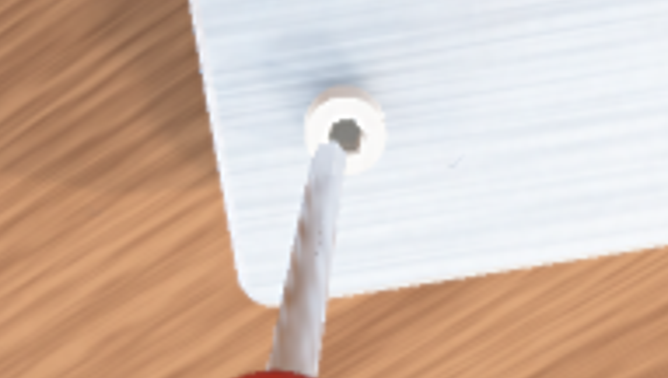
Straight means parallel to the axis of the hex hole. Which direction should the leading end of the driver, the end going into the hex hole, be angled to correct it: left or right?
left

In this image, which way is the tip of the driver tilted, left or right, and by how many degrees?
Right, 3 degrees

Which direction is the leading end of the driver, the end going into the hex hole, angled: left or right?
right

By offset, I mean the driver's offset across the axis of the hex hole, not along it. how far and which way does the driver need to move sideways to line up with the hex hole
1.7 mm right

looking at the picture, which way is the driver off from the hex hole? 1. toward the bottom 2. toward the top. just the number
2

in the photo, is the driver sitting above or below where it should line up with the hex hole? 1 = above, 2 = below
1
